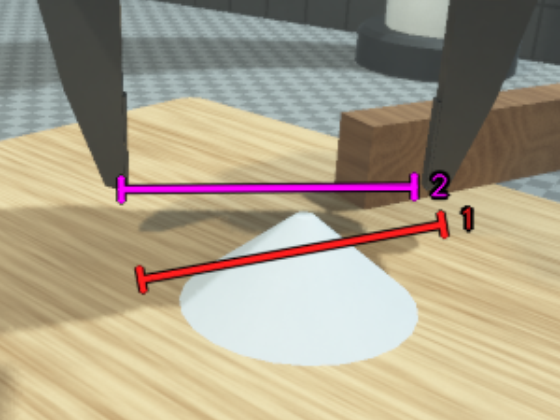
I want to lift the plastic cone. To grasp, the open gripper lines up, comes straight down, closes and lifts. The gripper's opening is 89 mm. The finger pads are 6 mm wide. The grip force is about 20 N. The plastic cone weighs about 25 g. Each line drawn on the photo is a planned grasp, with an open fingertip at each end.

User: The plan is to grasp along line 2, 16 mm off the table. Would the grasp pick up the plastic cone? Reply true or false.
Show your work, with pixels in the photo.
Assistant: Open fingertips: (121, 189) and (414, 186)
Way in: clear.
Between the pads: nothing. They close 26 mm to the side of it.
Answer: false
